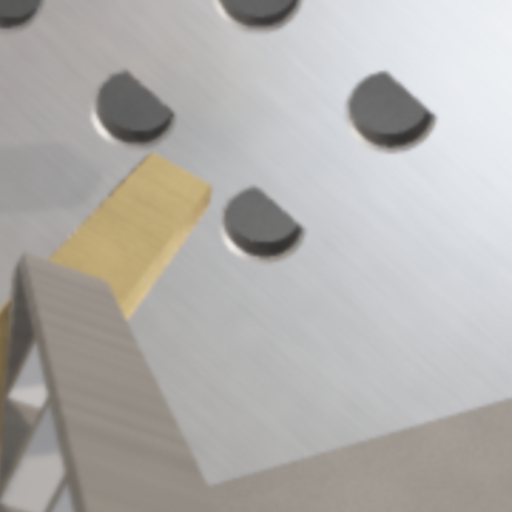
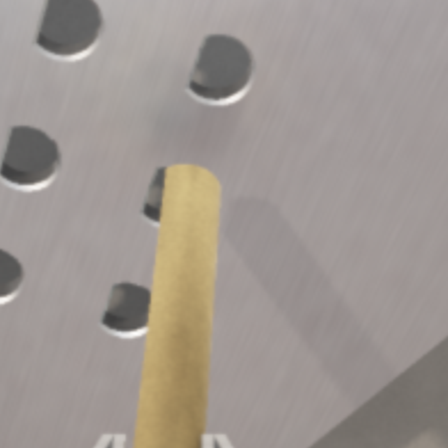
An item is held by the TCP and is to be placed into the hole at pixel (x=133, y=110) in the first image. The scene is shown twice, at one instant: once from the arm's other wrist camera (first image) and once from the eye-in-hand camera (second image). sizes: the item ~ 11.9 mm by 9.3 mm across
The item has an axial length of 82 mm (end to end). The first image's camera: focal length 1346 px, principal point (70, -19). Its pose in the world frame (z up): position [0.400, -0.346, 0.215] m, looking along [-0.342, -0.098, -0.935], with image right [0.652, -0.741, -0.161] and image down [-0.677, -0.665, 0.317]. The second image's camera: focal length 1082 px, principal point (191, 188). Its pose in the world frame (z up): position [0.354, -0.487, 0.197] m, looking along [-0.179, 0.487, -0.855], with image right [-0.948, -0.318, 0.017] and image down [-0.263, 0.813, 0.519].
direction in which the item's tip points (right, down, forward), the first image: [0.32, -0.15, 0.94]

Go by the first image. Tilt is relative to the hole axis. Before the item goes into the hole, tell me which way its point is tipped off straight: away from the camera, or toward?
Away

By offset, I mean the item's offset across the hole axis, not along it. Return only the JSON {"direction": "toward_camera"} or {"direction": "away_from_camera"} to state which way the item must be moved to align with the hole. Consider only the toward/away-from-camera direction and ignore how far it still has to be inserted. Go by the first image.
{"direction": "toward_camera"}

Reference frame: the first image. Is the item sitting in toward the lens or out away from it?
out
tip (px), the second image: (186, 189)
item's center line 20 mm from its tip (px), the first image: (134, 231)
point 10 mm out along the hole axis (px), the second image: (168, 227)
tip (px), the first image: (171, 187)
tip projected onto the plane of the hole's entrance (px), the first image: (178, 151)

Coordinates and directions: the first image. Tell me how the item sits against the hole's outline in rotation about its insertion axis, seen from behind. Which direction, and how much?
Counterclockwise, 19 degrees
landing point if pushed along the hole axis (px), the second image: (185, 155)
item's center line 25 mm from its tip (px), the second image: (175, 300)
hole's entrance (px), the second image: (168, 198)
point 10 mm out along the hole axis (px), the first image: (125, 137)

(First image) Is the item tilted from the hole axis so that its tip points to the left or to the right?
right

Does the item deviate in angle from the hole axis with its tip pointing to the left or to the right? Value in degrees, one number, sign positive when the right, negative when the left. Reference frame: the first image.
11
